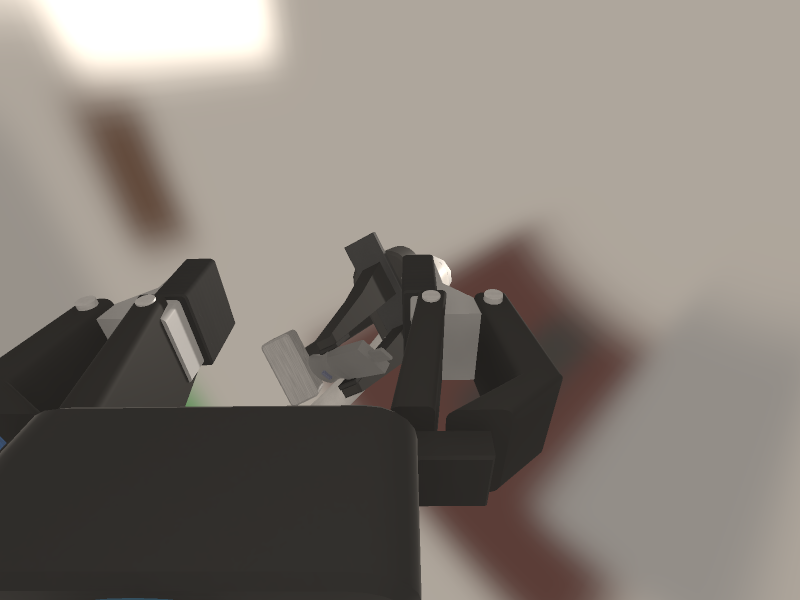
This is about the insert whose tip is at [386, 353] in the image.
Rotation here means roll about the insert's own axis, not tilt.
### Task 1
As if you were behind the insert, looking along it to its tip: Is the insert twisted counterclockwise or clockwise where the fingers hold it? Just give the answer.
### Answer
Clockwise

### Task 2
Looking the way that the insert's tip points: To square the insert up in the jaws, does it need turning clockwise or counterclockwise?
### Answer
Counterclockwise

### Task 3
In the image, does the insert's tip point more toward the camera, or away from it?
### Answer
Toward
